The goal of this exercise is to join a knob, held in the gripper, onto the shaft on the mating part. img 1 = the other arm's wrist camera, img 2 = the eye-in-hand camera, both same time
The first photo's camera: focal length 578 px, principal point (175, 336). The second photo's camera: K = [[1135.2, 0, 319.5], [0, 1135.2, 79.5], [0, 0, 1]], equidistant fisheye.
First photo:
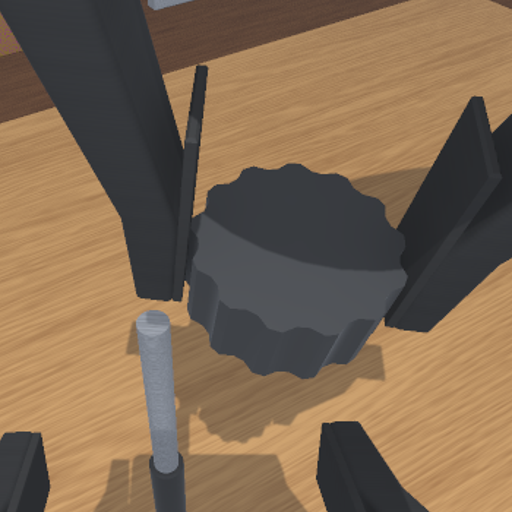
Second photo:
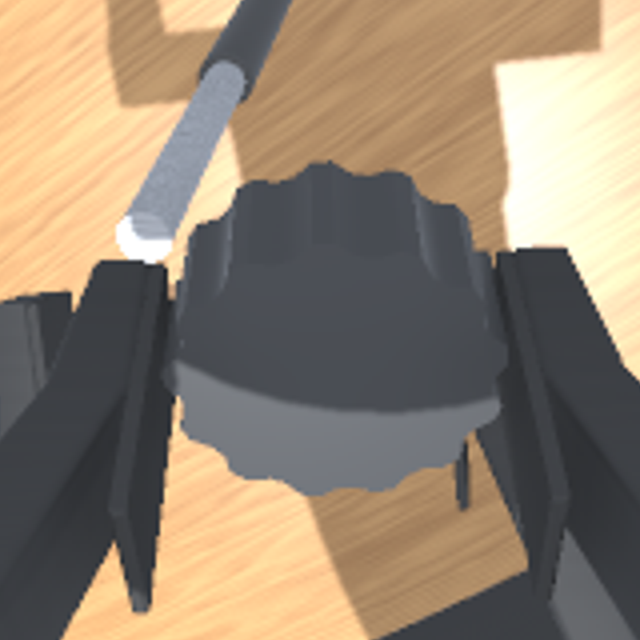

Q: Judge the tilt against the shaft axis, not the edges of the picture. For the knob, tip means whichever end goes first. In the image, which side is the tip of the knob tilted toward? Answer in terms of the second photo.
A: Left
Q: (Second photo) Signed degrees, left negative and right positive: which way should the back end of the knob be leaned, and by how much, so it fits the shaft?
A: -8°
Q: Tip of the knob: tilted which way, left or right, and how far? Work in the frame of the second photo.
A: 8° to the left
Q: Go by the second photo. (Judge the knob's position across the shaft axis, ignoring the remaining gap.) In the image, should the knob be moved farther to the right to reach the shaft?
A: No
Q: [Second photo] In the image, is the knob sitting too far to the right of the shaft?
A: Yes
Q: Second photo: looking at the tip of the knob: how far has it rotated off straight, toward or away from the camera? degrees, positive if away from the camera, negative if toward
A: -7°
